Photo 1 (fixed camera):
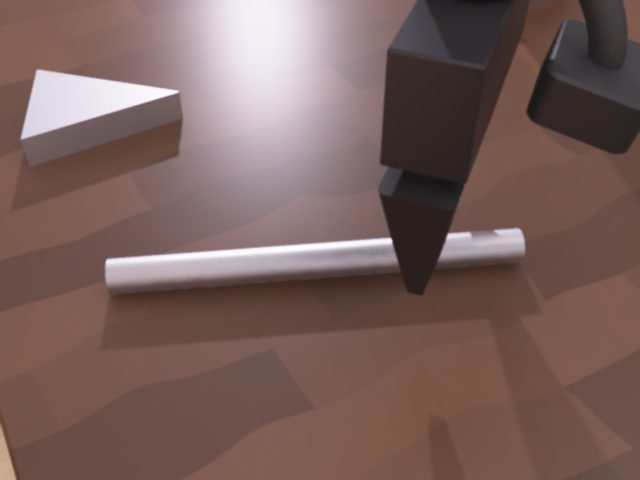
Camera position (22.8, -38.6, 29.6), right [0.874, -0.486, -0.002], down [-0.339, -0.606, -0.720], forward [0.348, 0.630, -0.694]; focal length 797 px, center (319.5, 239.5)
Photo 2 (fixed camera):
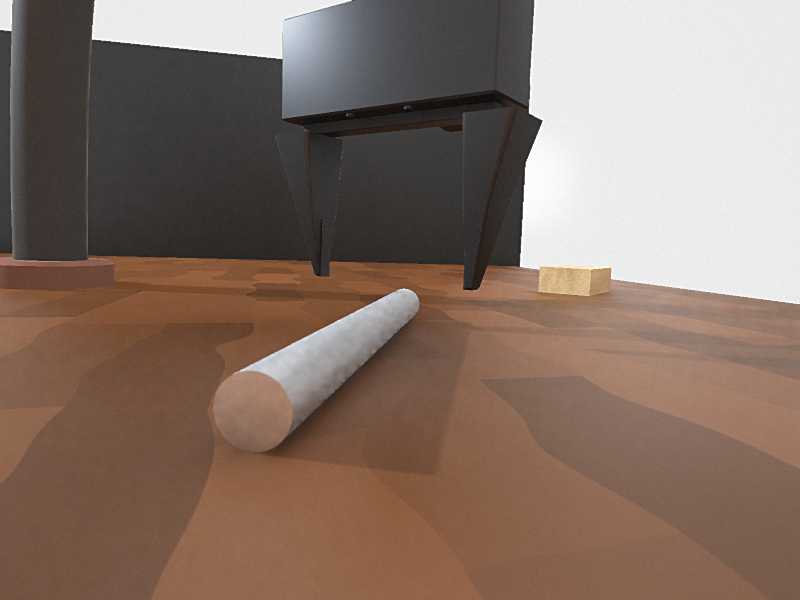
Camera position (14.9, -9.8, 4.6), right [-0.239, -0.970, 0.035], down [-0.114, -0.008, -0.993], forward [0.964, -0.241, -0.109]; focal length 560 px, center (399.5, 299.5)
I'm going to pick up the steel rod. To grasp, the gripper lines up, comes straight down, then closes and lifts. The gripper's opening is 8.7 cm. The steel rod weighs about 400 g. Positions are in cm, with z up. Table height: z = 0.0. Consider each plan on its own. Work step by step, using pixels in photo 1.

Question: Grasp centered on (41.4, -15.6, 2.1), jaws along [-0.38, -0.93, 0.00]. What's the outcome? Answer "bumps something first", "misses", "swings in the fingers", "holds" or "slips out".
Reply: Open fingertips: (406, 177) and (443, 296)
Their height above the table: 2.1 cm
Way in: clear.
Between the pads: nothing. They close 0.3 cm short of it.
Answer: misses

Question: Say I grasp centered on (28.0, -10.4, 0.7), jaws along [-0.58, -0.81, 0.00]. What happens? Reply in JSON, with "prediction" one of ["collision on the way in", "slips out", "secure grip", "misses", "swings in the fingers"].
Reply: Open fingertips: (110, 348) and (159, 220)
Their height above the table: 0.7 cm
Way in: clear.
The fingers overlap it by 1.0 cm from their tips.
Width at the pads: 1.8 cm
Once gripped, the pads press on it about 10° from head-on.
Weight: about 400 g
Center of mass: (318, 260), 9.0 cm horizontally from the middle of where it's gripped
That's more twist than the pads can resist.
Answer: {"prediction": "swings in the fingers"}

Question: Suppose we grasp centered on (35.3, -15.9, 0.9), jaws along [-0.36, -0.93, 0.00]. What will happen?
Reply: Open fingertips: (308, 235) and (332, 368)
Their height above the table: 0.9 cm
Way in: clear.
The fingers overlap it by 0.9 cm from their tips.
Width at the pads: 1.7 cm
Once gripped, the pads press on it head-on.
Weight: about 400 g
Center of mass: (318, 260), 0.2 cm horizontally from the middle of where it's gripped
The pads can hold that.
Answer: It's held firmly, and lifts cleanly.

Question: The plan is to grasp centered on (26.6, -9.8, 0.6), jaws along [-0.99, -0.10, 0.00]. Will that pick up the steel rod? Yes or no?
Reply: Open fingertips: (22, 322) and (185, 248)
Their height above the table: 0.6 cm
Way in: clear.
The fingers overlap it by 1.2 cm from their tips.
They only catch its edge, so the first finger pushes it aside.
Answer: No

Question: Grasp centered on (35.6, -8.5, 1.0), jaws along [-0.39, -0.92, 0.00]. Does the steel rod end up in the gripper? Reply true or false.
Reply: Open fingertips: (253, 154) and (262, 260)
Their height above the table: 1.0 cm
Way in: a finger hits the steel rod at (267, 252).
Answer: false

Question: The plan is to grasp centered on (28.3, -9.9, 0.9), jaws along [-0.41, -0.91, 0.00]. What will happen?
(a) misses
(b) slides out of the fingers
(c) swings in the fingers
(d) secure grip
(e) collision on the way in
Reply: Open fingertips: (145, 210) and (131, 336)
Their height above the table: 0.9 cm
Way in: clear.
The fingers overlap it by 0.8 cm from their tips.
Width at the pads: 1.7 cm
Once gripped, the pads press on it about 5° from head-on.
Weight: about 400 g
Center of mass: (318, 260), 9.0 cm horizontally from the middle of where it's gripped
That's more twist than the pads can resist.
Answer: c

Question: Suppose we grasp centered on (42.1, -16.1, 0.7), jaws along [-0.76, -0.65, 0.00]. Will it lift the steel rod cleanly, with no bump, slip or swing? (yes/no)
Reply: Open fingertips: (414, 312) and (456, 199)
Their height above the table: 0.7 cm
Way in: clear.
The fingers overlap it by 1.0 cm from their tips.
Width at the pads: 2.2 cm
Once gripped, the pads press on it about 25° from head-on.
Weight: about 400 g
Center of mass: (318, 260), 6.1 cm horizontally from the middle of where it's gripped
That's more twist than the pads can resist.
Answer: no
